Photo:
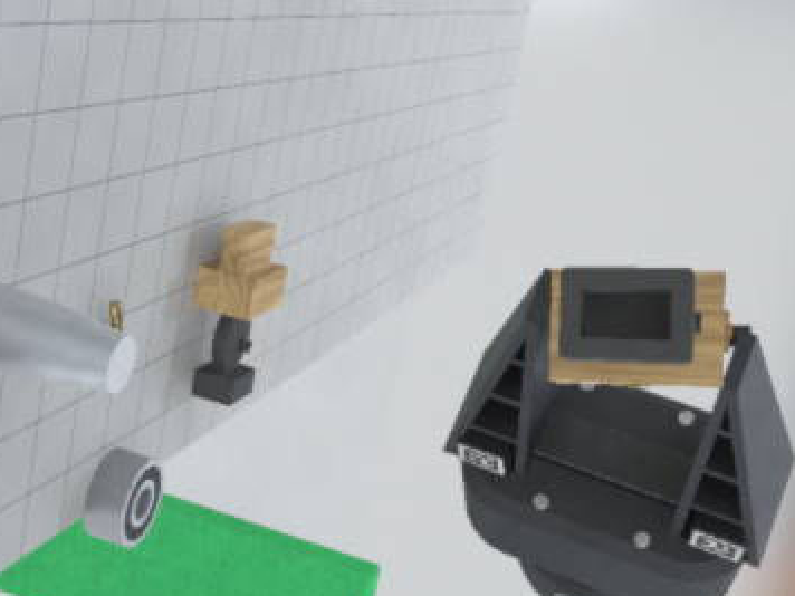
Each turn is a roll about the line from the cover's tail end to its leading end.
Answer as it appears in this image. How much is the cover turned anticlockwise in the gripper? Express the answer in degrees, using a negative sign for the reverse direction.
17
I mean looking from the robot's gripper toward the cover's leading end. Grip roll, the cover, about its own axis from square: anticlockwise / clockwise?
clockwise
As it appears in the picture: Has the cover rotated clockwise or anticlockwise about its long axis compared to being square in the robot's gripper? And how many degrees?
anticlockwise, 17 degrees
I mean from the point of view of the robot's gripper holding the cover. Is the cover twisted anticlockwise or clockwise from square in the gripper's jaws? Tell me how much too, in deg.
clockwise, 17 degrees
